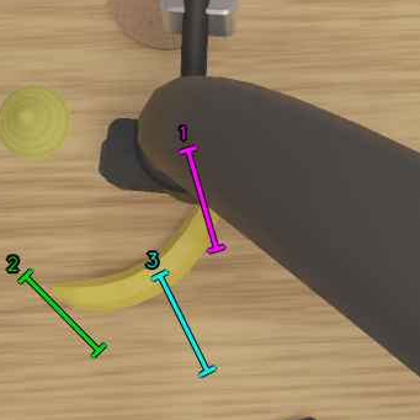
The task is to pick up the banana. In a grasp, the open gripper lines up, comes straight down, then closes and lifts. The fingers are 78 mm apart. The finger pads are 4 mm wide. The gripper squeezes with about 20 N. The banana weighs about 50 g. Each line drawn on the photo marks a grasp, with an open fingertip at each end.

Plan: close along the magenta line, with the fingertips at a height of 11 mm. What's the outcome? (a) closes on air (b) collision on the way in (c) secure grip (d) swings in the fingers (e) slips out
e
